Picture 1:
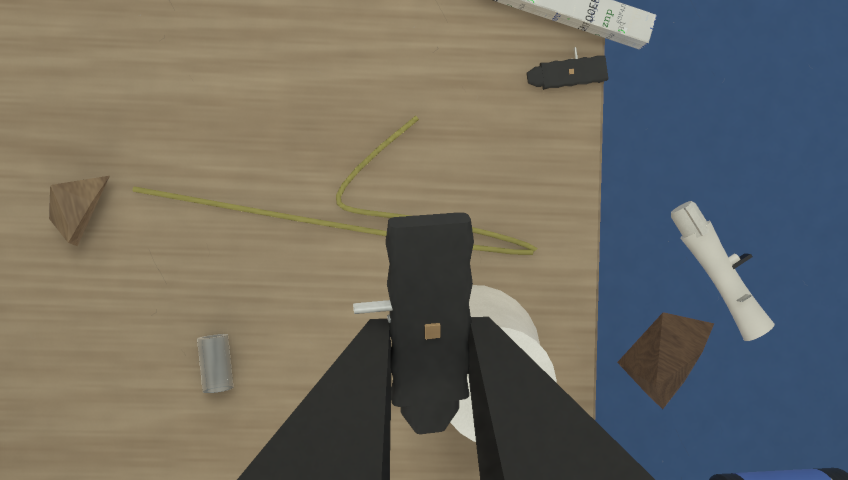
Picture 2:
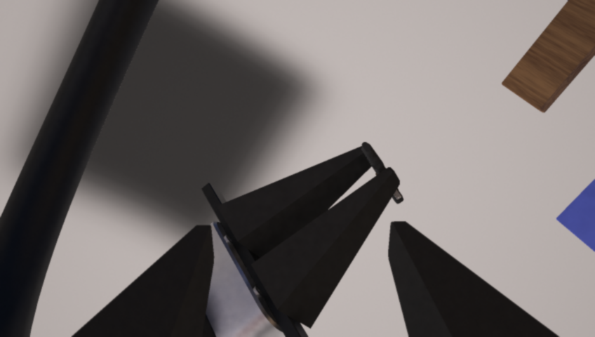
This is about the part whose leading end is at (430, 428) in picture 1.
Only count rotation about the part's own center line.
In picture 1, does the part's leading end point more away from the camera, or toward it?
Away

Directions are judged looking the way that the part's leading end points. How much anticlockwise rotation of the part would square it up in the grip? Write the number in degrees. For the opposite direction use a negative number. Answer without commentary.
-8

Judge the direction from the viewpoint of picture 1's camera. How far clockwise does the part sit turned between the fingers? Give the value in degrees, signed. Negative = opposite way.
-8

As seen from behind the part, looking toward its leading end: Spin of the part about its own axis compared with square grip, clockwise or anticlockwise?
Anticlockwise
